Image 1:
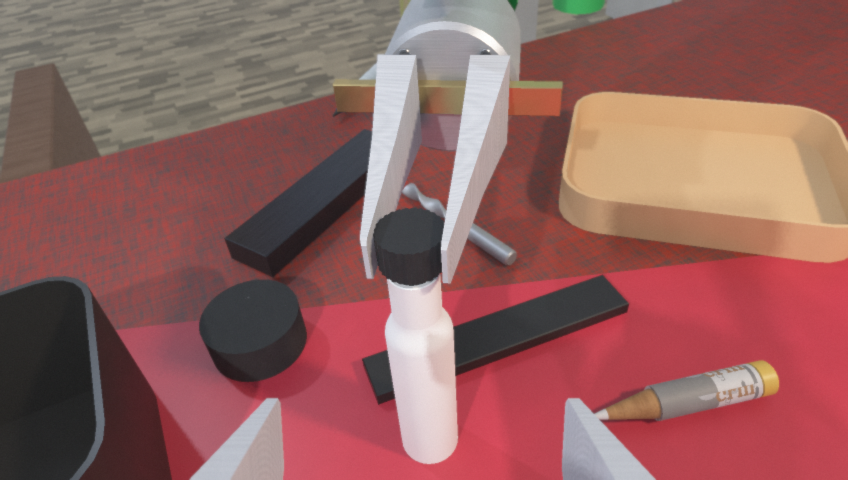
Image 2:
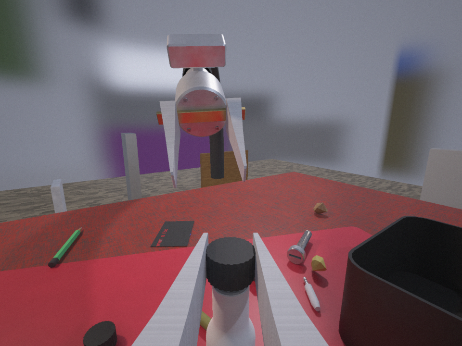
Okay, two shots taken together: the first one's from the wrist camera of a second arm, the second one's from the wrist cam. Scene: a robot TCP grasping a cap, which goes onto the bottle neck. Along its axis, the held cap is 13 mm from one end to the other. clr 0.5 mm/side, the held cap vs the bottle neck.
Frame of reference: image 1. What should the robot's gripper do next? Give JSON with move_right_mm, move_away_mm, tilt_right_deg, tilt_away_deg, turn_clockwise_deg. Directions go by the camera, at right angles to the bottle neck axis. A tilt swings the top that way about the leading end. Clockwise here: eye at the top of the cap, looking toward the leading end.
{"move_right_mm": -0.2, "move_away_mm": 0.0, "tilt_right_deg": 0, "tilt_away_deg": 0, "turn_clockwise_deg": 0}
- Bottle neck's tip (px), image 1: (413, 269)
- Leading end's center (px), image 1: (412, 260)
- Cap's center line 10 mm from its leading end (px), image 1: (410, 237)
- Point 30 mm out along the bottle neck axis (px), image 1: (405, 197)
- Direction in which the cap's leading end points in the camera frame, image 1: [0.06, 0.75, 0.65]
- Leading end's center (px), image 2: (230, 273)
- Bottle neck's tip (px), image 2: (230, 281)
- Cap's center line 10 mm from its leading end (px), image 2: (230, 254)
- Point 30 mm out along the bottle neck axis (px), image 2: (230, 223)
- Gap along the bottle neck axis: 4 mm
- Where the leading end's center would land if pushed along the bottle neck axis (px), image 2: (230, 281)
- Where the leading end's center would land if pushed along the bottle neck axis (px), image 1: (413, 270)
